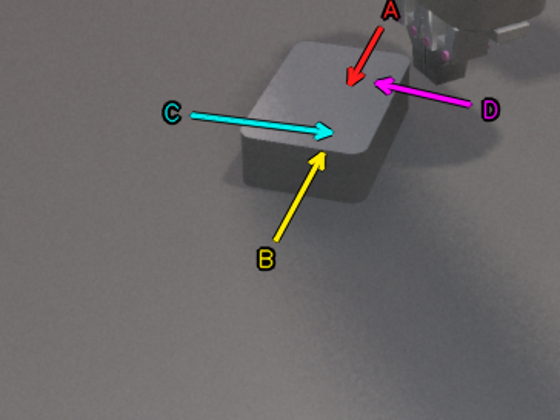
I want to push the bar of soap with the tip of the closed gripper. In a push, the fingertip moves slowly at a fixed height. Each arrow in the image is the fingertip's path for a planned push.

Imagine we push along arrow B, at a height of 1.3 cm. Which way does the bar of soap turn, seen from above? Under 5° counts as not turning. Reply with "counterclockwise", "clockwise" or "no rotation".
no rotation
